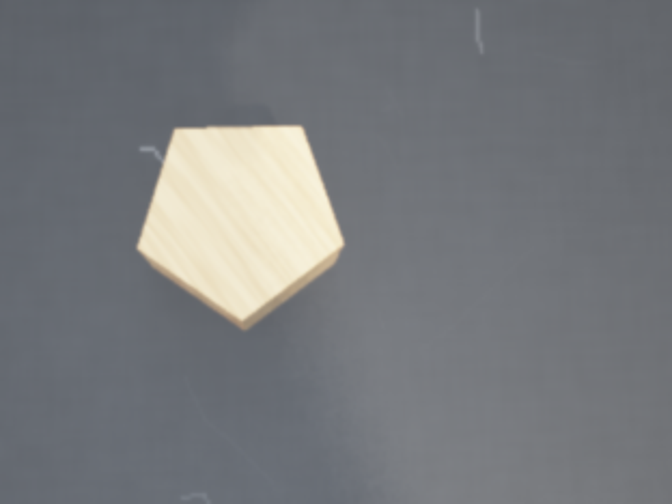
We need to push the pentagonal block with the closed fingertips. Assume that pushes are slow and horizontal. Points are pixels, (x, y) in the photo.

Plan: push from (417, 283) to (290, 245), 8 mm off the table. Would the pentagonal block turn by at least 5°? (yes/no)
no
